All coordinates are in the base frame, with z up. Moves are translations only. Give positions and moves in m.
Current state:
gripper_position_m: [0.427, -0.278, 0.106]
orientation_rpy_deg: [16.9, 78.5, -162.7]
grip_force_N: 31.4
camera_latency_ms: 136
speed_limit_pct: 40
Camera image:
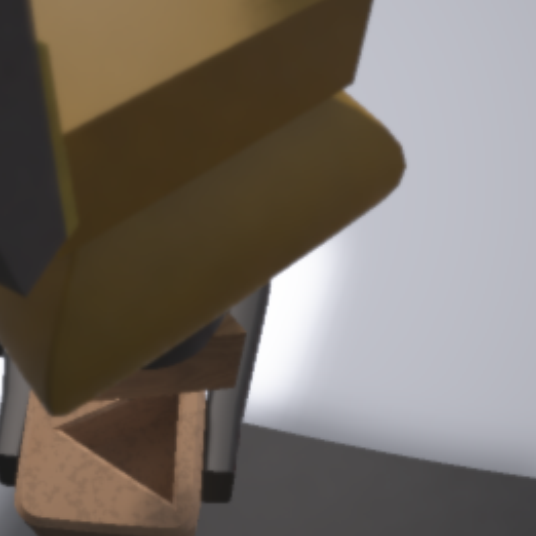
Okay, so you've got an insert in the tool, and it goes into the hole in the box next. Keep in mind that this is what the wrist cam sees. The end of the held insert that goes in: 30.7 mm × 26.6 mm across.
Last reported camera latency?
136 ms
